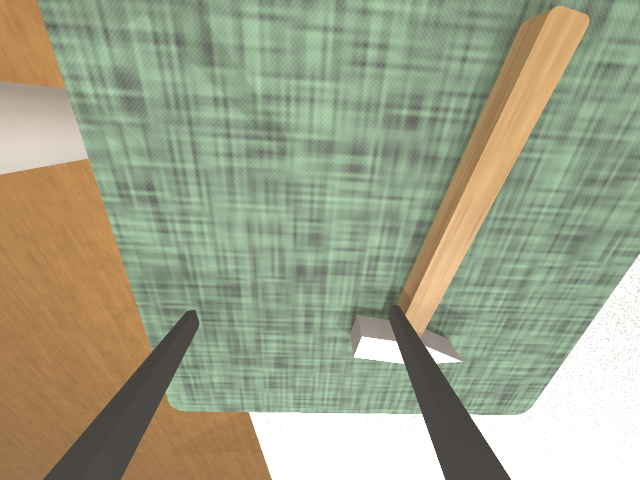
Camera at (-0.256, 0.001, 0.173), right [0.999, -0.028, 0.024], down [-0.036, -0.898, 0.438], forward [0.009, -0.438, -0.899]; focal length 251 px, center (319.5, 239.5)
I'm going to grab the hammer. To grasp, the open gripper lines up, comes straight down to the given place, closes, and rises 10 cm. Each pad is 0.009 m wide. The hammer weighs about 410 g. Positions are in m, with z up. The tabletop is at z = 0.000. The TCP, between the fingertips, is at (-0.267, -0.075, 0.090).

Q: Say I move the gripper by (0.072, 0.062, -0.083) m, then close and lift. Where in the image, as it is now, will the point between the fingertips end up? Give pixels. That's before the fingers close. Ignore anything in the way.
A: (412, 140)

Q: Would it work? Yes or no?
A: No
